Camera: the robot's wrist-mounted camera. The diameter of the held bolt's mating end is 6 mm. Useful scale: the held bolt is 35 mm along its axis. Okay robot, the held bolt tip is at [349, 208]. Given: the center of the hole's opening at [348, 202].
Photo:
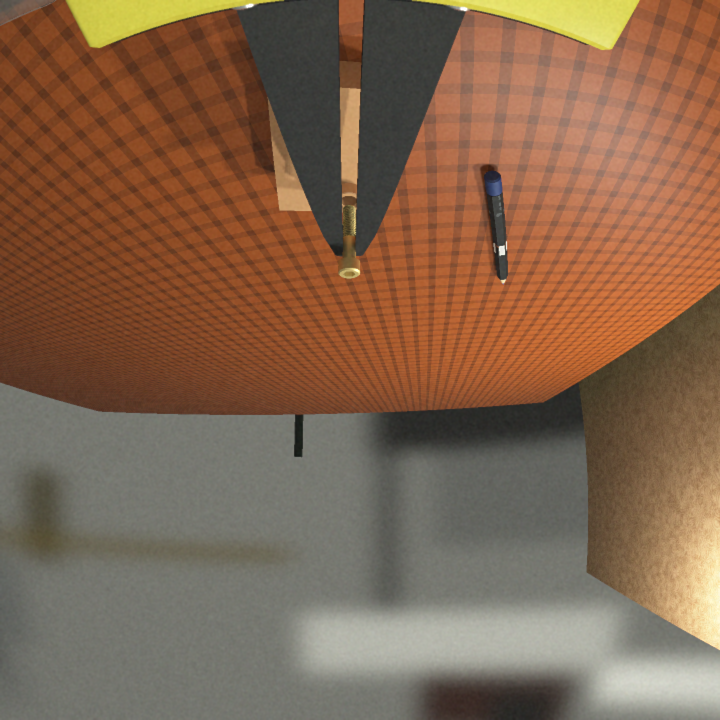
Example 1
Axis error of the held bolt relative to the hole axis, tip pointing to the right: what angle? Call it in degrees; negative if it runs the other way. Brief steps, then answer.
Tip at [349, 208]
30 mm back along its center line: [349, 263]
If it were straight, that would be at [348, 261]
The difference has a component of 0.5 px to the right
At about 2.37 px/mm, that's 0.5 / 2.37 = 0.2 mm
Its back end leans asin(0.2 / 30) = 0° that way
=> 0
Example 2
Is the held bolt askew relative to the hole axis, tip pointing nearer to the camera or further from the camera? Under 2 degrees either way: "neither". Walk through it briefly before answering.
Tip at [349, 208]
30 mm back along its center line: [349, 263]
If it were straight, that would be at [348, 261]
The difference has a component of 2.8 px further from the camera
At about 1.27 px/mm, that's 2.8 / 1.27 = 2.2 mm
Its back end leans asin(2.2 / 30) = 4° that way, so its tip points nearer to the camera
=> Nearer
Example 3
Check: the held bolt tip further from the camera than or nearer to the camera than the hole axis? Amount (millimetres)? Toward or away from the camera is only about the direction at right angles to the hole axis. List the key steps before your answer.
Tip at [349, 208], hole at [348, 202]
Gap along the axis ≈ 2.7 mm
Pushed straight in, it lands at [349, 204]
Its miss has a component of 1.2 px further from the camera
Scale that way ≈ 1.4 px/mm
Offset = 1.2 / 1.4 = 0.9 mm
=> Further, 0.9 mm
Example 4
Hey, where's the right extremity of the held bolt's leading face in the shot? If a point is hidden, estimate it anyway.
[355, 208]
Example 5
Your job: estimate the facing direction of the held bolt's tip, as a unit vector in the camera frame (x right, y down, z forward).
[-0.01, -0.97, 0.22]
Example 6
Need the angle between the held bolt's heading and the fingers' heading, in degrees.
90 degrees
